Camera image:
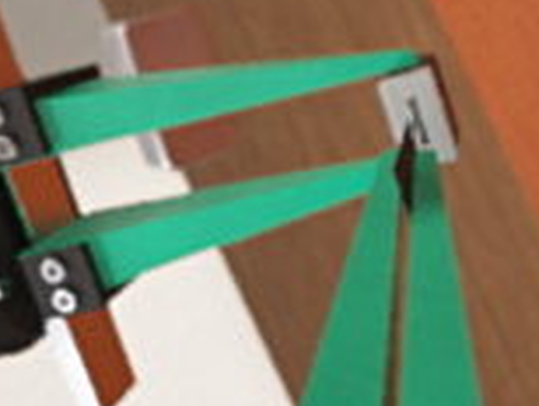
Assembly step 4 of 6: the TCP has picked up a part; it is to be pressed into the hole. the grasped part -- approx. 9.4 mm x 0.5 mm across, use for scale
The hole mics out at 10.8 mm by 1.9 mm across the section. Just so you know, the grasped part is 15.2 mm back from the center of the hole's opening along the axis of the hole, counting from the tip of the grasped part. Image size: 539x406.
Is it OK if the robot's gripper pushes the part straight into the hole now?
Yes. It's lined up and straight, so push it straight in.

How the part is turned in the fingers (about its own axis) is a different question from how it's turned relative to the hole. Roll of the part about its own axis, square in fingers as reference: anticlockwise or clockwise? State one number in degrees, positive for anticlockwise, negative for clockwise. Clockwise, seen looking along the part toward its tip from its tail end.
16
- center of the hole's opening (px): (419, 122)
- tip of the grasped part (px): (416, 137)
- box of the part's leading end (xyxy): [407, 115, 424, 159]
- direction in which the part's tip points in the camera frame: [-0.01, -0.22, 0.97]
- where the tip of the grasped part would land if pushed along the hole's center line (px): (419, 122)
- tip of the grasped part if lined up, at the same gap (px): (416, 137)
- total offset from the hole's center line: 0.1 mm
